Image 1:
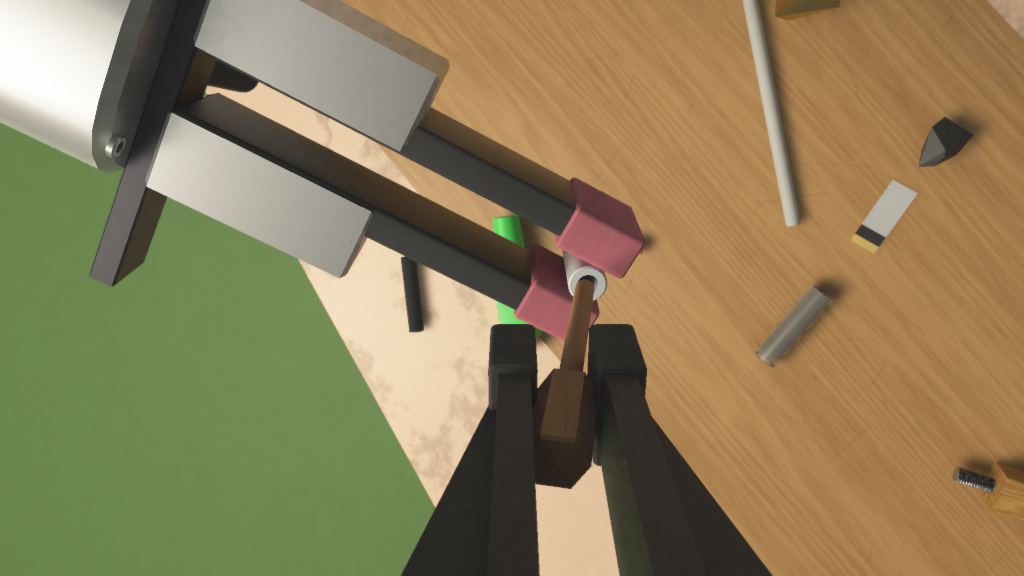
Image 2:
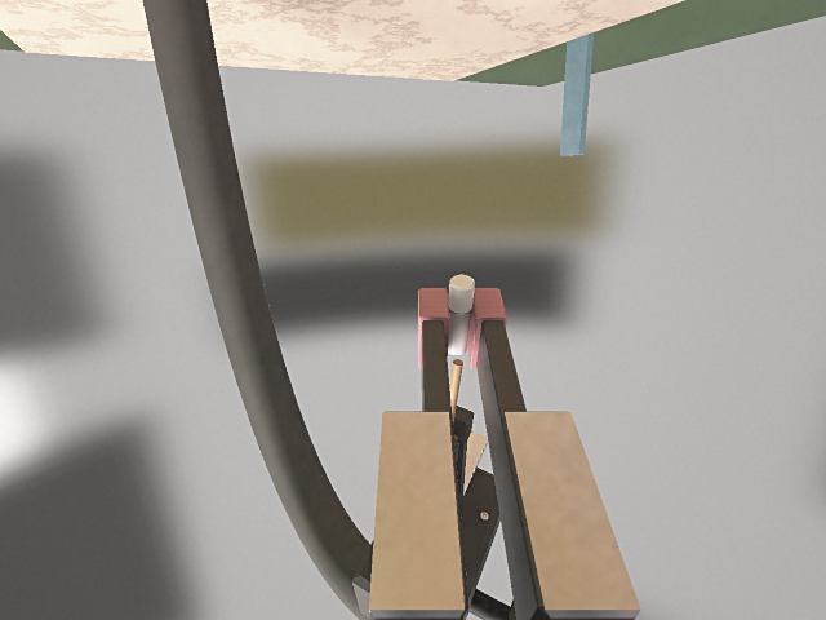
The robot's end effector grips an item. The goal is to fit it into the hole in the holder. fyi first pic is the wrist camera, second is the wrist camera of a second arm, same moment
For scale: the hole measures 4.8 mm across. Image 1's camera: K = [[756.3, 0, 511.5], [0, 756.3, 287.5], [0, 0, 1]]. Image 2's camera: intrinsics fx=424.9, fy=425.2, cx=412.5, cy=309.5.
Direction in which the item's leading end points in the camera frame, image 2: [0.06, -0.85, -0.53]
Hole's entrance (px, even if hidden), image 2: (456, 348)
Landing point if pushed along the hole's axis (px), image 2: (459, 351)
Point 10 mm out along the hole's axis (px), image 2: (454, 365)

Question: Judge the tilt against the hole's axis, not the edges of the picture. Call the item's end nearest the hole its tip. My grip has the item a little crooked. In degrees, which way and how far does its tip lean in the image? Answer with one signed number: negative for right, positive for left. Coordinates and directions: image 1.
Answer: -8.4°

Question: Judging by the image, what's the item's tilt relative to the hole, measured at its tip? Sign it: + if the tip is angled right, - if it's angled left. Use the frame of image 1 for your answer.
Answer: 8.4°
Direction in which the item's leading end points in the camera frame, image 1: [0.15, -0.39, 0.91]
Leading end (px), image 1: (584, 287)
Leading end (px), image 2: (458, 362)

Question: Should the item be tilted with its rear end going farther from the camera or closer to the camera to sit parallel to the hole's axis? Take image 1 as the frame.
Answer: Farther

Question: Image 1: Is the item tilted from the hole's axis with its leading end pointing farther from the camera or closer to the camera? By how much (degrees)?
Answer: 2.8° farther
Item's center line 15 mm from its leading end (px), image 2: (453, 390)
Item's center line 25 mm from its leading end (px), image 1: (575, 342)
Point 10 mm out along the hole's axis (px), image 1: (592, 304)
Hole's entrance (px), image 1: (587, 285)
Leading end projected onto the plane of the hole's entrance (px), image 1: (582, 277)

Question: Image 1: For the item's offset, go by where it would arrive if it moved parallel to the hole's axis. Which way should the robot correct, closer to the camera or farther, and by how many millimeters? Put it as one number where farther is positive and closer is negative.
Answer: +2.1 mm
